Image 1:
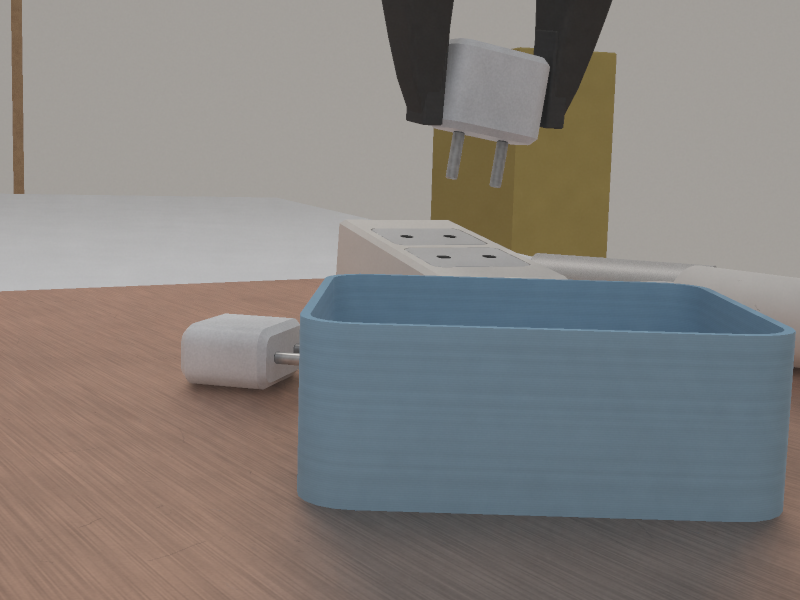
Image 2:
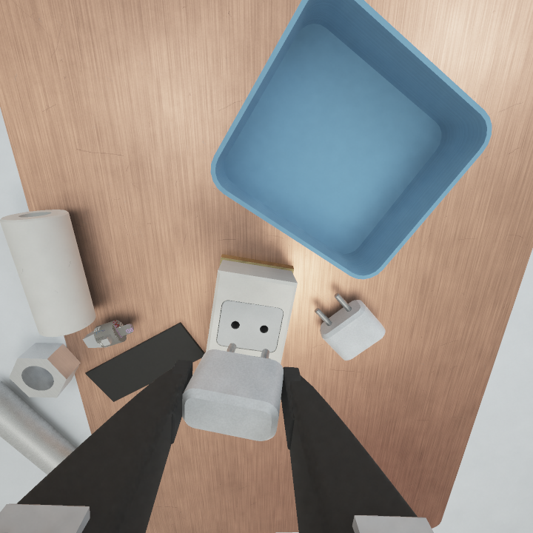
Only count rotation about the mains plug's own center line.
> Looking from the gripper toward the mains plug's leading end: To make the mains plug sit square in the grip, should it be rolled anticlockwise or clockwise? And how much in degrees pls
1° anticlockwise

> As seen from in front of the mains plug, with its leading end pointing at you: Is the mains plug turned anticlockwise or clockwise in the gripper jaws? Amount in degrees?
1° anticlockwise

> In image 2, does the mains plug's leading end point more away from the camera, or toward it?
away
